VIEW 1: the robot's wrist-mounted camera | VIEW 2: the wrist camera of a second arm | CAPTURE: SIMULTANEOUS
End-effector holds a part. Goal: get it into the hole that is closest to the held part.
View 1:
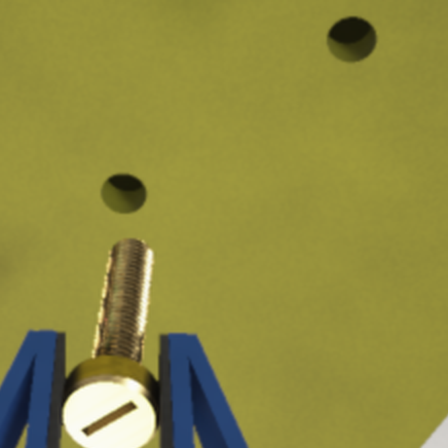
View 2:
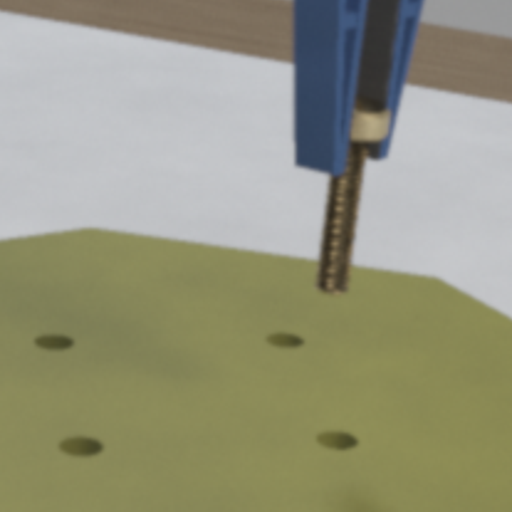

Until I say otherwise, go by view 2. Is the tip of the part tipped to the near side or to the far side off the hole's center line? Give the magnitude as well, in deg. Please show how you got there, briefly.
Tip at x=331, y=288
30 mm back along its center line: x=354, y=114
If it were straight, that would be at x=346, y=112
The difference has a component of 1.0 px to the near side
At about 1.73 px/mm, that's 1.0 / 1.73 = 0.6 mm
Its rear end leans asin(0.6 / 30) = 1° that way, so its tip points to the far side
Answer: 1° to the far side
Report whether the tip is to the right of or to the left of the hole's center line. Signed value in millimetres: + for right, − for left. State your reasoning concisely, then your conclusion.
Tip at x=331, y=288, hole at x=337, y=440
Gap along the axis ≈ 25.4 mm
Pushed straight in, it lands at x=319, y=426
Its miss has a component of 19.2 px left
Scale that way ≈ 5.81 px/mm
Offset = 19.2 / 5.81 = 3.3 mm
Answer: -3.3
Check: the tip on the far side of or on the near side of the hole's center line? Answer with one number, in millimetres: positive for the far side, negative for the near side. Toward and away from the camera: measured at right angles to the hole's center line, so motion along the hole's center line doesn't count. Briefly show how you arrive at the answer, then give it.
View 2: tip at x=331, y=288, hole at x=337, y=440
View 1: tip at x=131, y=254, hole at x=123, y=193
Let g be the gap along the axis, d the offset away from view 2's camera, and s the offset to the right in view 2
s ≈ -3.3 mm
In view 2 it looks 25.1 mm out along the axis: 0.9 g + 0.43 d = 25.1
In view 1 it looks 2.5 mm across the axis (right is positive): 0.84 d + 0.54 s = 2.5
Solving: g = 25.5 mm, d = 5.1 mm
Answer: 5.1
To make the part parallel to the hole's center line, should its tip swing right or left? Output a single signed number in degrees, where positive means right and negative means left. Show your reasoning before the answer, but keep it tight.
Tip at x=331, y=288
30 mm back along its center line: x=354, y=114
If it were straight, that would be at x=346, y=112
The difference has a component of 7.5 px right
At about 6.3 px/mm, that's 7.5 / 6.3 = 1.2 mm
Its rear end leans asin(1.2 / 30) = 2° that way, so its tip points left
Answer: 2
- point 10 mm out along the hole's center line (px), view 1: x=118, y=226
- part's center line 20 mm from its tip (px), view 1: x=118, y=350
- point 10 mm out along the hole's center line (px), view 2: x=342, y=387
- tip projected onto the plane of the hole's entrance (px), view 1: x=144, y=166
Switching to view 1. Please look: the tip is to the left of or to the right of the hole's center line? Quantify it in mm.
2.5 mm right
